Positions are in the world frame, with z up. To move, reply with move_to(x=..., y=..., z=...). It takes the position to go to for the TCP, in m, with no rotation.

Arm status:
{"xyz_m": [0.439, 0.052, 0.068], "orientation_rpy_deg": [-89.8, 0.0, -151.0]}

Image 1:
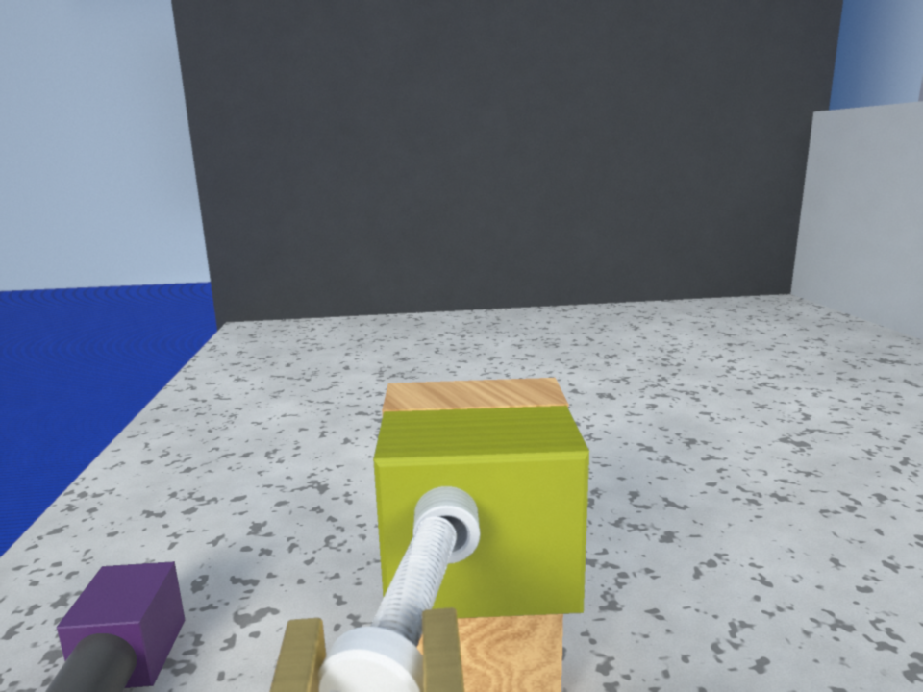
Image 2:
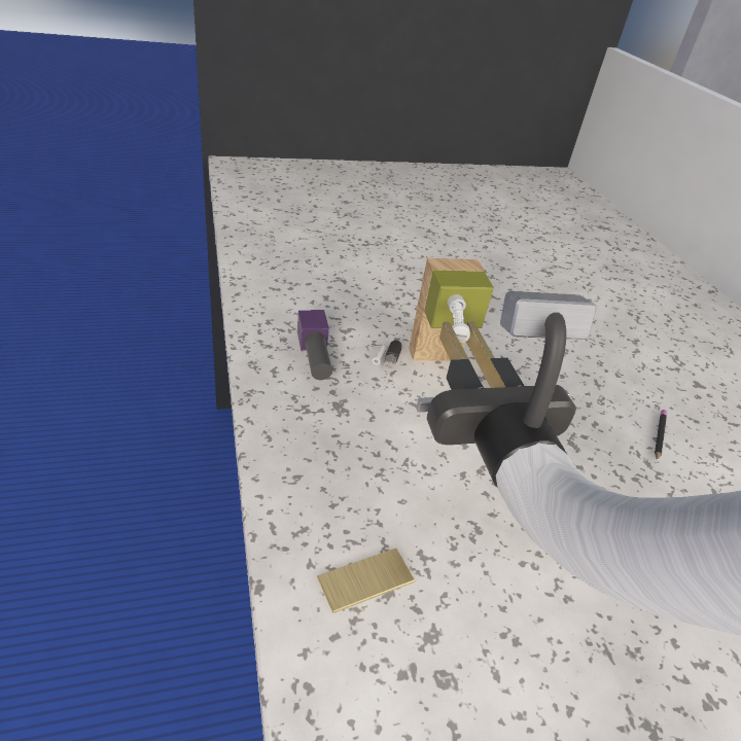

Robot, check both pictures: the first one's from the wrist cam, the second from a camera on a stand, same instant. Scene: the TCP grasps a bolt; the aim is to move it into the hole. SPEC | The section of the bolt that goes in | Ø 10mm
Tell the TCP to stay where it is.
move_to(x=0.439, y=0.052, z=0.068)
